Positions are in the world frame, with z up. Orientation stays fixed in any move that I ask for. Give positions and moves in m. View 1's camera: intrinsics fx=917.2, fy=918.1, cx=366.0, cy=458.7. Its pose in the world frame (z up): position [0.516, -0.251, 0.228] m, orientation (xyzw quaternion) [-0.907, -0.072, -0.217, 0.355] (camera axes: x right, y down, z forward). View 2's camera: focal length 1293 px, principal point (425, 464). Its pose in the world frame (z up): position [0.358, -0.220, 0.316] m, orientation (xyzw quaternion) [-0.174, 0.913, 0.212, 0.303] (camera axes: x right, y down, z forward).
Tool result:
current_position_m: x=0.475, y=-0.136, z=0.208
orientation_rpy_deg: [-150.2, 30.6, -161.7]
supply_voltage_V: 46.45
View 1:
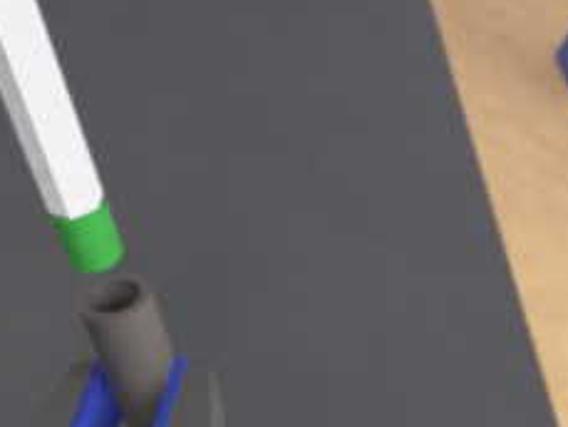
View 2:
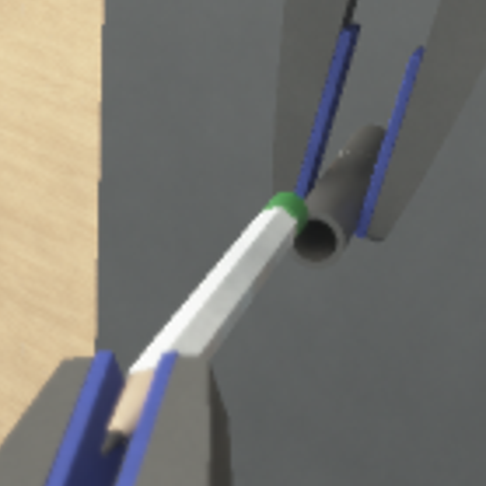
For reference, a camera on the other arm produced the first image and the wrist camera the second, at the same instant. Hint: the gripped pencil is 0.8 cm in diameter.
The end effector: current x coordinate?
0.475 m

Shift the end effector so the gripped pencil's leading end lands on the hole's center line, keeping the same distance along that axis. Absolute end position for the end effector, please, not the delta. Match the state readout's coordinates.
x=0.472, y=-0.126, z=0.206
